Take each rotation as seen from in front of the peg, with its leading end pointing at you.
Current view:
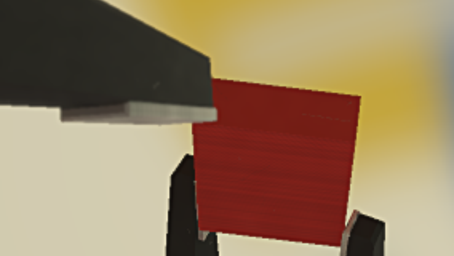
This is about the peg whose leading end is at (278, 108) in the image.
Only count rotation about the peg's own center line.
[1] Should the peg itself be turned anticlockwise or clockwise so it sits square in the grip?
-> clockwise
